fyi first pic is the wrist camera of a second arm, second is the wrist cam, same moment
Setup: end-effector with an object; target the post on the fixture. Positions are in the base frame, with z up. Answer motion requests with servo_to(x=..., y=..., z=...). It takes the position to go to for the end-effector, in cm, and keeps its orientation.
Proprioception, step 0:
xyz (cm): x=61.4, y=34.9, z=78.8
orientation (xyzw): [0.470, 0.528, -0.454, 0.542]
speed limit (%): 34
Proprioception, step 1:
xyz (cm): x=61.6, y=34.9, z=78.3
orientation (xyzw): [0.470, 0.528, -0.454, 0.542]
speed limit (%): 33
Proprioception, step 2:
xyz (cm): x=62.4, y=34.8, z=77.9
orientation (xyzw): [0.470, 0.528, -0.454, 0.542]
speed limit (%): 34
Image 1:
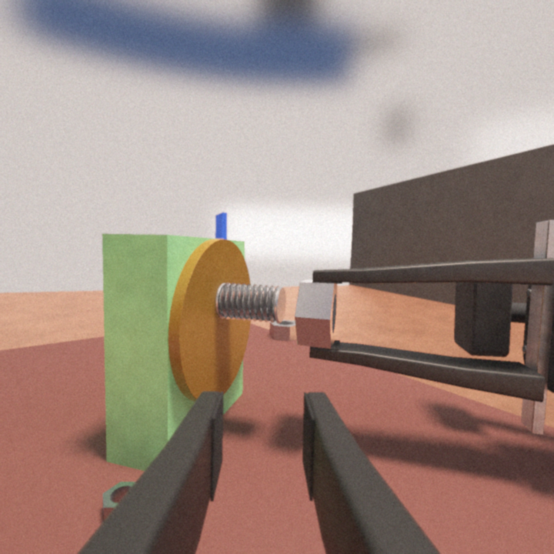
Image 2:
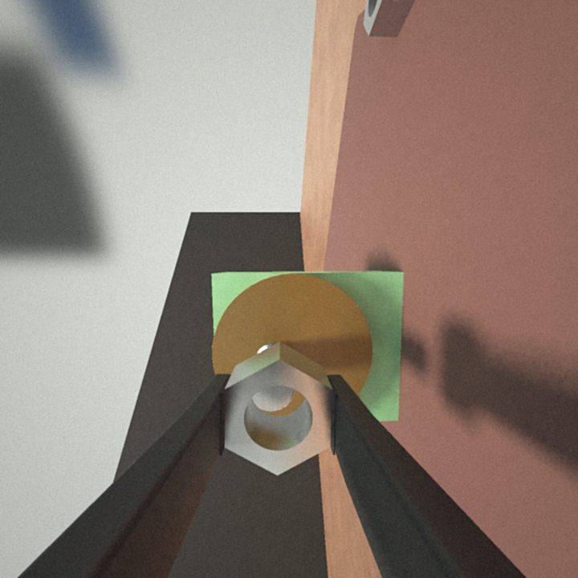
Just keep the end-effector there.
servo_to(x=62.4, y=34.8, z=77.9)
